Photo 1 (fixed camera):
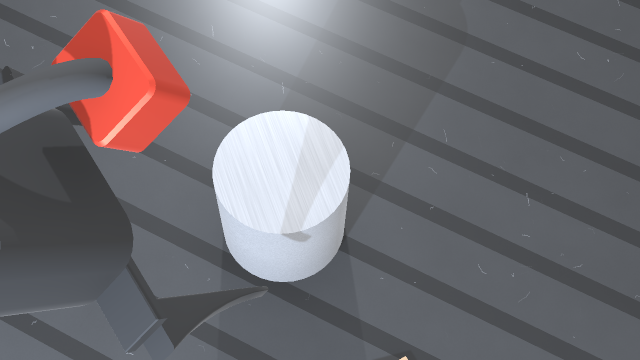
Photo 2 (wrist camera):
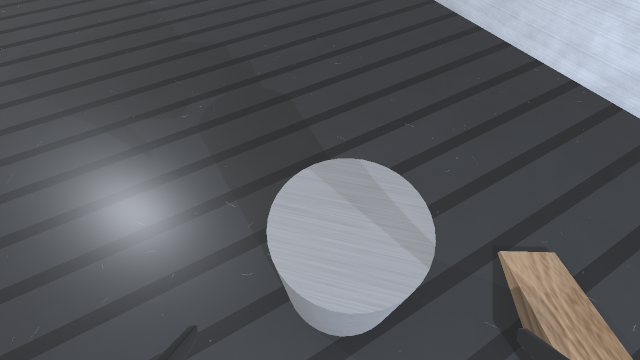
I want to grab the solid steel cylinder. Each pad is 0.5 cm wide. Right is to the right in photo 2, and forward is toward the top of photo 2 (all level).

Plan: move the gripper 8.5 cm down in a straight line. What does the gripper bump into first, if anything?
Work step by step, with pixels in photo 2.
Path of the gripper's tip: [356, 332] to [341, 351]
Height above the table: 7.4 cm to -1.1 cm
After 7.3 cm, a finger hits the table at [248, 352].
Answer: The table
